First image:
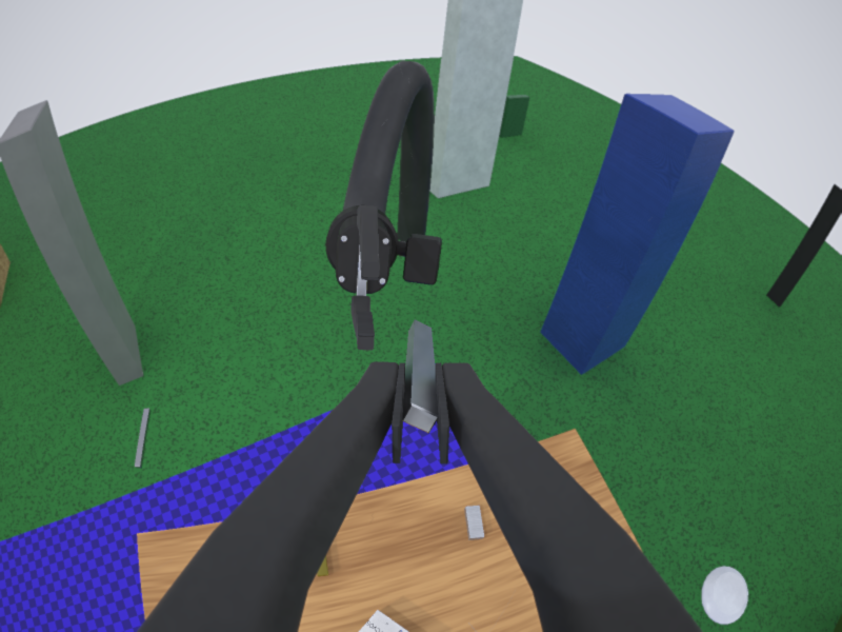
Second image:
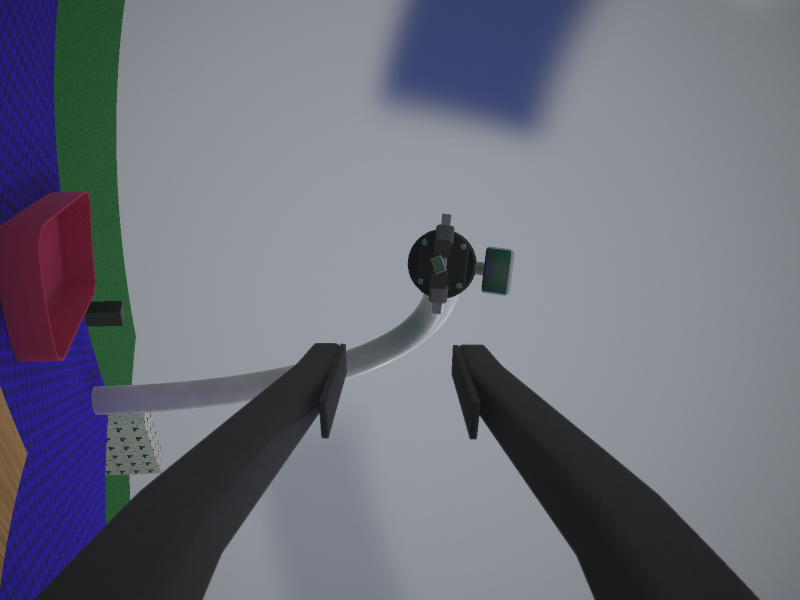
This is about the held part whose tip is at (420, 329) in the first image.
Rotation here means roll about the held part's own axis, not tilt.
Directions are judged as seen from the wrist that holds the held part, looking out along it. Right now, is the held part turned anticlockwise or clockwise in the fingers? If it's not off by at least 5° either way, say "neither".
Clockwise
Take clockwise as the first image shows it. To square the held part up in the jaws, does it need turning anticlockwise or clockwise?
Anticlockwise
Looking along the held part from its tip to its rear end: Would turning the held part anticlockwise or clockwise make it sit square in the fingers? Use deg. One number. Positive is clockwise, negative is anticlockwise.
26.6
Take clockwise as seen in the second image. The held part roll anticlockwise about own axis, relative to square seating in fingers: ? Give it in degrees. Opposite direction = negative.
26.6
